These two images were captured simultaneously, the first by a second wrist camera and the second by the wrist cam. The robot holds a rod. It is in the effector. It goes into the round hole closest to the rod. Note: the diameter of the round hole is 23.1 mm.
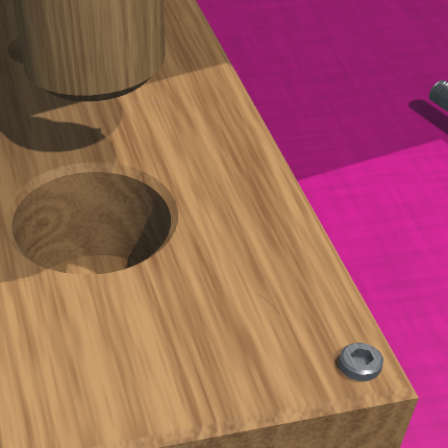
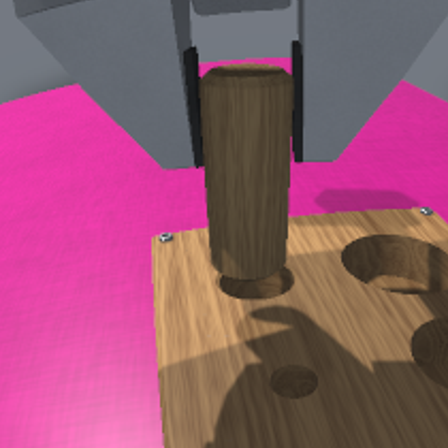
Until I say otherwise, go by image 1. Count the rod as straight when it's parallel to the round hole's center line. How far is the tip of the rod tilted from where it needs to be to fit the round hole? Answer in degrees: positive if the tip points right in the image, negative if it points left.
+3°
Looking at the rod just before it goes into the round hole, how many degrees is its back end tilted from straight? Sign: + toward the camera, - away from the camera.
-4°
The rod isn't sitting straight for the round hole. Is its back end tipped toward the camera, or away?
Away
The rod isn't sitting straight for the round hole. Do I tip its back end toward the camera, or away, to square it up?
Toward
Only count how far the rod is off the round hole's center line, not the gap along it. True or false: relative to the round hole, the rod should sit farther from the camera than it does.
False
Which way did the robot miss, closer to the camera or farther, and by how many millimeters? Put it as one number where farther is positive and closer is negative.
+14.7 mm
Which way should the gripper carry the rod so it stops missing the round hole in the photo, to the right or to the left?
It should carry it to the left.
